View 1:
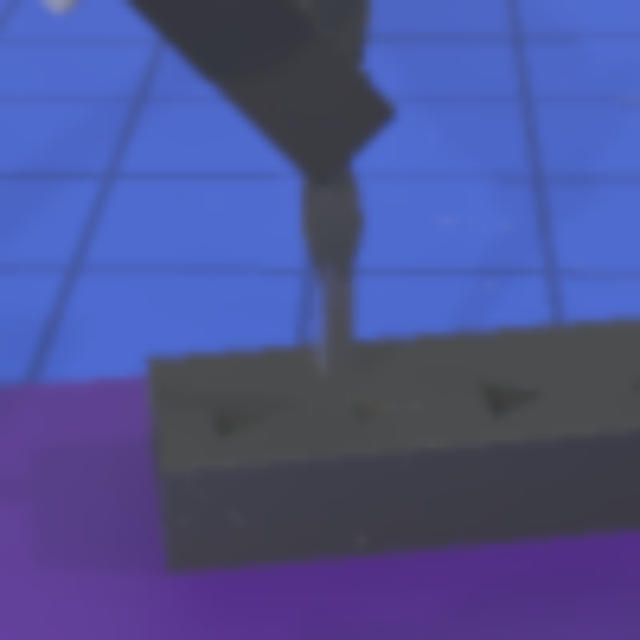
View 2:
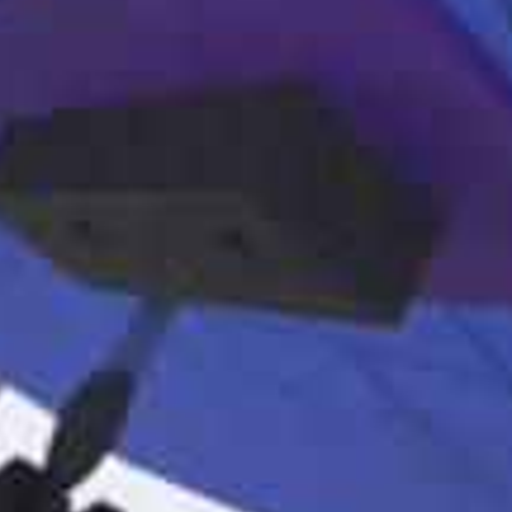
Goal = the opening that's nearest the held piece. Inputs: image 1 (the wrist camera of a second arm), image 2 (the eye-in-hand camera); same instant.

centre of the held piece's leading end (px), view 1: (332, 369)
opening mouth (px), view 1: (370, 409)
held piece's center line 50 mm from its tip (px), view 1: (329, 17)
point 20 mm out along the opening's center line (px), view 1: (371, 282)
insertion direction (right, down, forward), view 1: [0.03, 0.85, 0.52]
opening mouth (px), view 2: (157, 238)
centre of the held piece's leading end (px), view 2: (164, 281)
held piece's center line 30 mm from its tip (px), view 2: (63, 472)
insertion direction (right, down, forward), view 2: [0.48, -0.80, 0.36]
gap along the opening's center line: 6.1 mm
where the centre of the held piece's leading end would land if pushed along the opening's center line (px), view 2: (185, 245)
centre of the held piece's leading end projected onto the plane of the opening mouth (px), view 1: (332, 406)

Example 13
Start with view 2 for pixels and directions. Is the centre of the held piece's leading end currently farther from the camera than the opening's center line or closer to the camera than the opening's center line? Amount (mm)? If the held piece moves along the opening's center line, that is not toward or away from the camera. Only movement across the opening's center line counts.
closer, 3.7 mm

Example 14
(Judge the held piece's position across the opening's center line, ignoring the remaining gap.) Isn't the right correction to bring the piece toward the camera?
No

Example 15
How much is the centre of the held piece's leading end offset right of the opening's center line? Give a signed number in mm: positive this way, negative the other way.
3.9

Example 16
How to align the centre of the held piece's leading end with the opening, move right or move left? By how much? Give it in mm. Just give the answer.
left, 3.9 mm

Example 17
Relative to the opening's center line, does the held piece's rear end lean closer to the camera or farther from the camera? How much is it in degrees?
farther, 1°

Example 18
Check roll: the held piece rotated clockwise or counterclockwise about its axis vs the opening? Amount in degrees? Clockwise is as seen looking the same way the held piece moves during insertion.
Hard to tell from this view: probably between 7° clockwise and 38° counterclockwise. A closer look or another angle would help.
